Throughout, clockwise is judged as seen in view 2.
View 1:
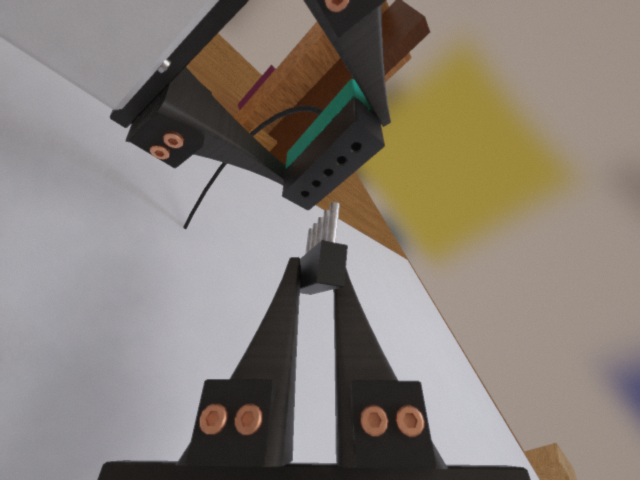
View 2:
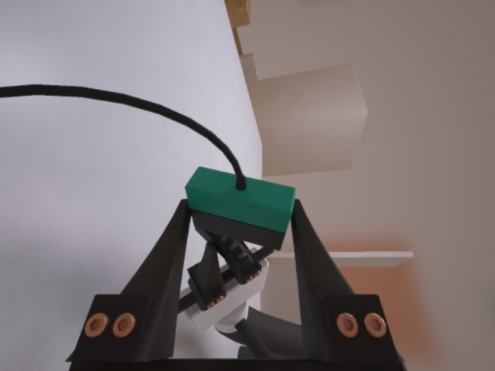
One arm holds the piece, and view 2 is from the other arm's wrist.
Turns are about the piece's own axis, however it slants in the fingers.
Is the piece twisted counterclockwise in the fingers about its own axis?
Yes
